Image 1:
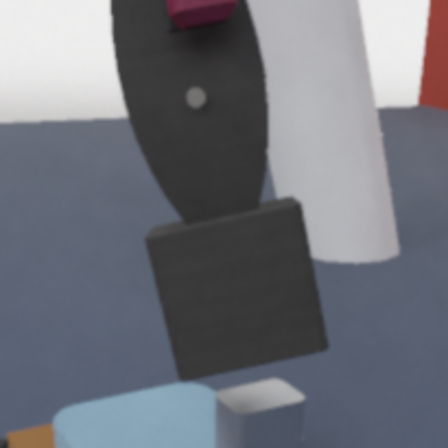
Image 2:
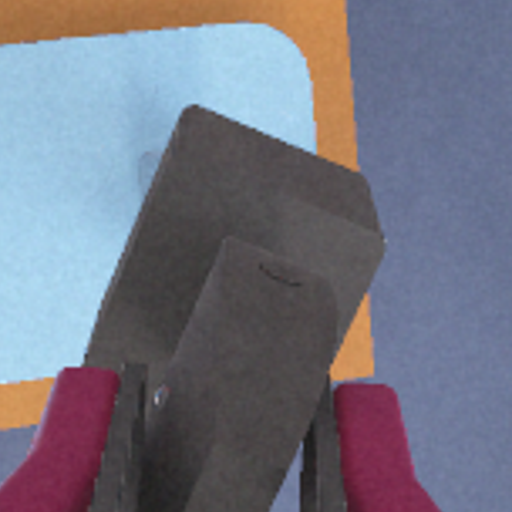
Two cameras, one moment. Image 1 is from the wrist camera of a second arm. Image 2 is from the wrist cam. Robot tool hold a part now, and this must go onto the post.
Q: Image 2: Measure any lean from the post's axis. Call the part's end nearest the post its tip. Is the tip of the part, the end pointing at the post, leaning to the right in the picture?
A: Yes
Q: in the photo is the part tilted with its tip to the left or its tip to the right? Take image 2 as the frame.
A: right
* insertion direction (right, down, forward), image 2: [-0.23, -0.16, 0.96]
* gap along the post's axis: 8.5 mm
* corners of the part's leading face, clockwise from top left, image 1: (183, 353), (316, 324), (330, 350), (178, 383)
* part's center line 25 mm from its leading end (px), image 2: (228, 317)
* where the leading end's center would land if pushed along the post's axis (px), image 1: (250, 393)
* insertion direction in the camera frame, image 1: [-0.02, 0.89, 0.45]
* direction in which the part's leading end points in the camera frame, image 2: [0.01, -0.30, 0.95]
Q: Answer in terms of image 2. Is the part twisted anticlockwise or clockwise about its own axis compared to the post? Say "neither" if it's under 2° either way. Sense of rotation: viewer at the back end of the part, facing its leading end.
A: clockwise
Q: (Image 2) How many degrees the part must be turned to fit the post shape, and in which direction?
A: 27.5° counterclockwise
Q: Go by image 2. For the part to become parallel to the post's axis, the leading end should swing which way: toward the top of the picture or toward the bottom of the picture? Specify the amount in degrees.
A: 8.5° down
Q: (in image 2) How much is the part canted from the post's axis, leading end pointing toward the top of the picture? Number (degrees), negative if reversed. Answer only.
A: +8.5
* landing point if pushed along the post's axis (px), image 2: (216, 238)
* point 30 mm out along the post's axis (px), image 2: (297, 261)
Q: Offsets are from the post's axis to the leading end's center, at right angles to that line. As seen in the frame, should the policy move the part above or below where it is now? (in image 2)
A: Above
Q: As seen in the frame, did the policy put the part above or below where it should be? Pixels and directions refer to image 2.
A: Below
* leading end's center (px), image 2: (233, 247)
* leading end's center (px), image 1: (251, 352)
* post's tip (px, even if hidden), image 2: (229, 227)
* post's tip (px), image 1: (259, 395)
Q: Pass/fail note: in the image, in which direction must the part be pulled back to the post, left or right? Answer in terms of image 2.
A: Right
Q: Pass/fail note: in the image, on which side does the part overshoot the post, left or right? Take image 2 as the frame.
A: Left
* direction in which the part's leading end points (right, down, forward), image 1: [0.21, 0.93, 0.30]
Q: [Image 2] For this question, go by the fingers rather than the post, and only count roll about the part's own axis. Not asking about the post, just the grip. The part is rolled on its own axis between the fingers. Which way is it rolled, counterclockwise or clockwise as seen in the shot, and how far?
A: Clockwise, 19.9°
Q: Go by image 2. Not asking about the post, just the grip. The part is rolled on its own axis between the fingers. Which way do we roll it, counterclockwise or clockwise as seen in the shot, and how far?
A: Counterclockwise, 19.9°
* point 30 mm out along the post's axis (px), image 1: (265, 237)
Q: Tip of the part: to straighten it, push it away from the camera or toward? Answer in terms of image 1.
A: Away
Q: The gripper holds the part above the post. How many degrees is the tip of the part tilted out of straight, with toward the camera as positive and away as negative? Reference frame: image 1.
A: +8.8°
